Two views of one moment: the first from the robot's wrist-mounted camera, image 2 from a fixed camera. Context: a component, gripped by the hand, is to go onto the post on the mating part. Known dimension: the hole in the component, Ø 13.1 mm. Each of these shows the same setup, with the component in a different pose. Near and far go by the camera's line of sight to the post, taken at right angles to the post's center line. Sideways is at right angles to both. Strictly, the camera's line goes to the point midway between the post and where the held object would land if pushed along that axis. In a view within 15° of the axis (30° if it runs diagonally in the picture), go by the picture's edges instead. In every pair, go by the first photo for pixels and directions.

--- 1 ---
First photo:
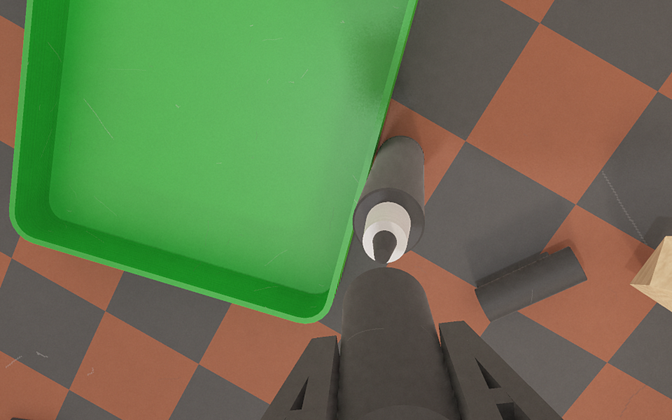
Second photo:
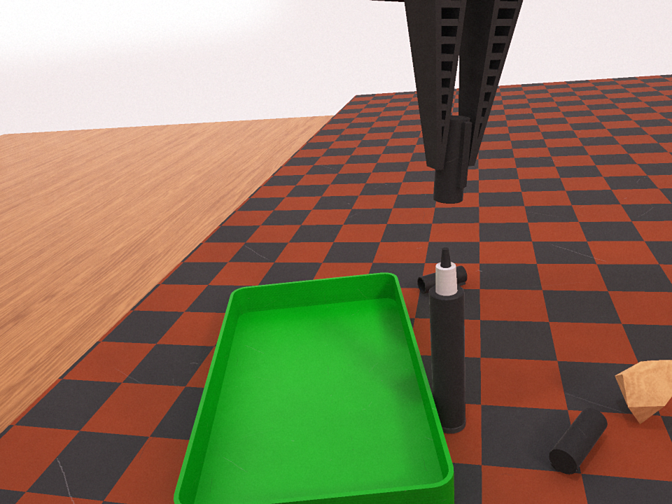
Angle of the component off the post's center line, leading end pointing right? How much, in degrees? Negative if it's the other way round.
-6
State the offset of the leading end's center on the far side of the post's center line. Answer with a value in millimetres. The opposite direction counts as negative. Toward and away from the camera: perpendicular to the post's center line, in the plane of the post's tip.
-0.9
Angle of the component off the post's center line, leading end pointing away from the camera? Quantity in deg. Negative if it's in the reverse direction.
+1
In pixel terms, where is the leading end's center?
(385, 306)
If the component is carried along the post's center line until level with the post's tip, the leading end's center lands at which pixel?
(392, 254)

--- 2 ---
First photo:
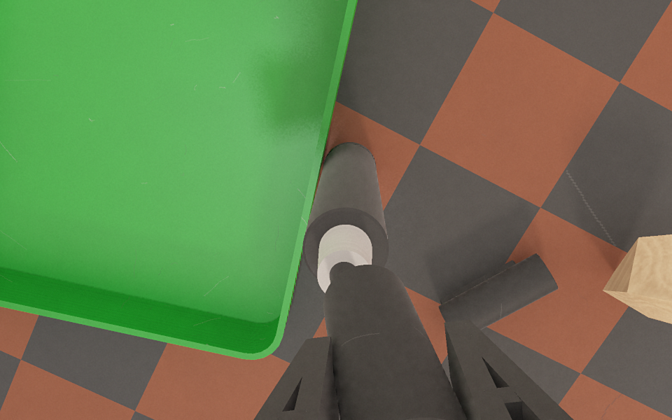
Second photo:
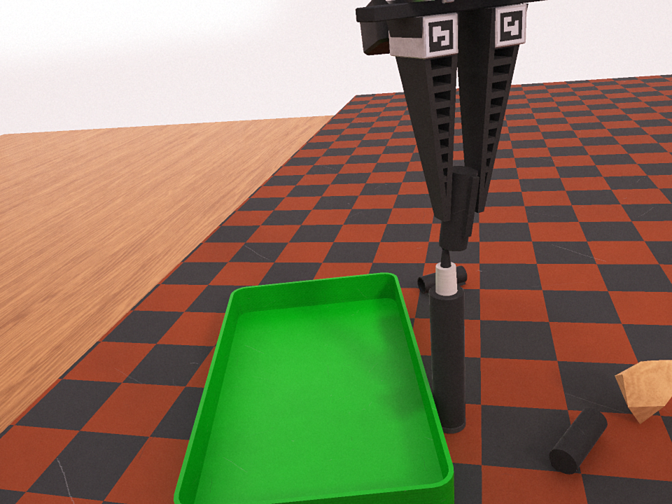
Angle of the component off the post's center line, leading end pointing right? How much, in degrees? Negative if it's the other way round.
-7
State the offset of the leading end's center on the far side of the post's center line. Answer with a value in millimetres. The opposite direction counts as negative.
+0.7
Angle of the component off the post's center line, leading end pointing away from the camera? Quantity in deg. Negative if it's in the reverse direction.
-3
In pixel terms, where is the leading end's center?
(365, 303)
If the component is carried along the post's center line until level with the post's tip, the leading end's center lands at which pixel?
(365, 300)

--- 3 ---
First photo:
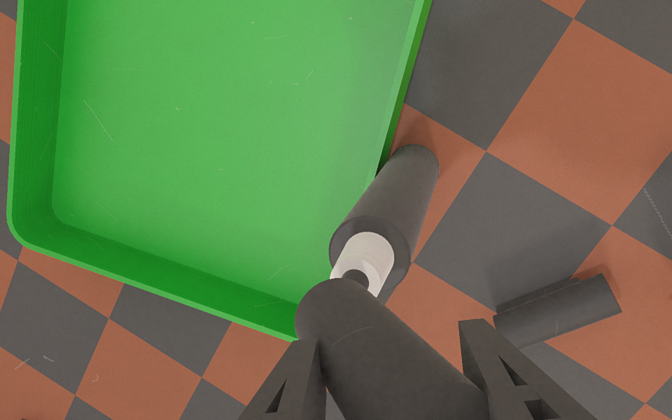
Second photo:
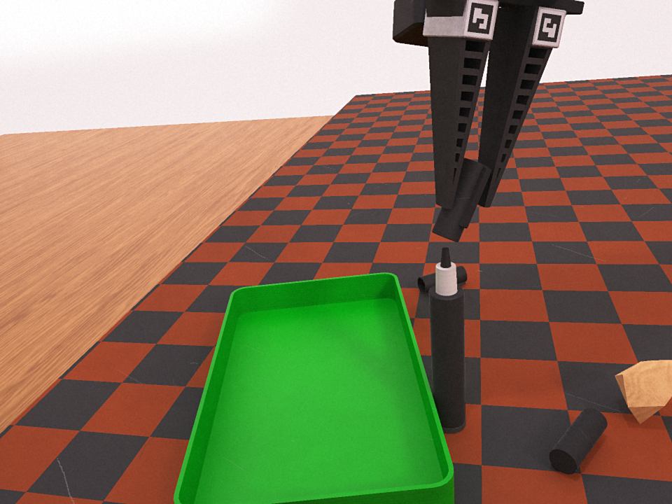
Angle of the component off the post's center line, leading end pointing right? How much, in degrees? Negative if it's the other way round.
-24
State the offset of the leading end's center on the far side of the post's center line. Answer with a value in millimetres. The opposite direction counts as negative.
-0.2
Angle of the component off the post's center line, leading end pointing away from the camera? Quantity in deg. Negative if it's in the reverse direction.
+20
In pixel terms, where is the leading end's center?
(335, 318)
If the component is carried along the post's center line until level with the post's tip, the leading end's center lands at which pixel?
(343, 302)

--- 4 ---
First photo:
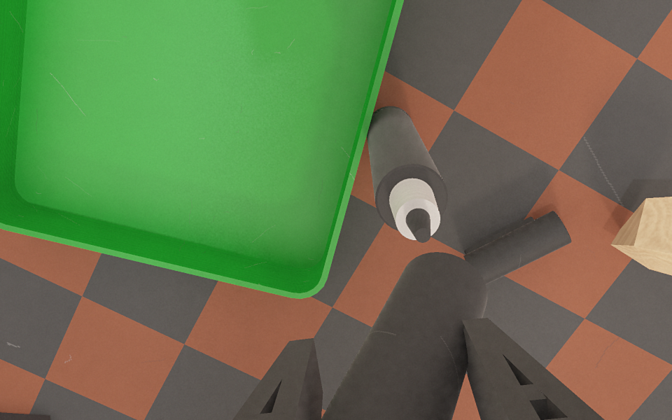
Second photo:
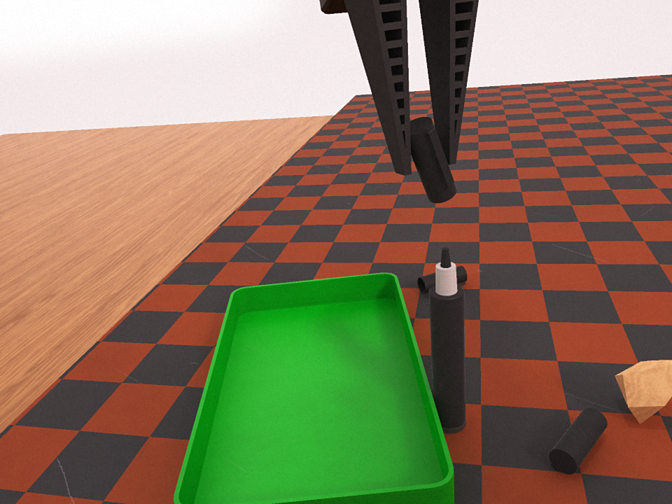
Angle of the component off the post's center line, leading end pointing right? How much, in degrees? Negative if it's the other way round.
+22
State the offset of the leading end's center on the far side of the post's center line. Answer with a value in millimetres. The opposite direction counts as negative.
-1.8
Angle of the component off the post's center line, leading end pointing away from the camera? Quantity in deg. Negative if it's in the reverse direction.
0
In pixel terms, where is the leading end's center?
(443, 289)
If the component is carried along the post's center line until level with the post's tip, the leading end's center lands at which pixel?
(423, 227)
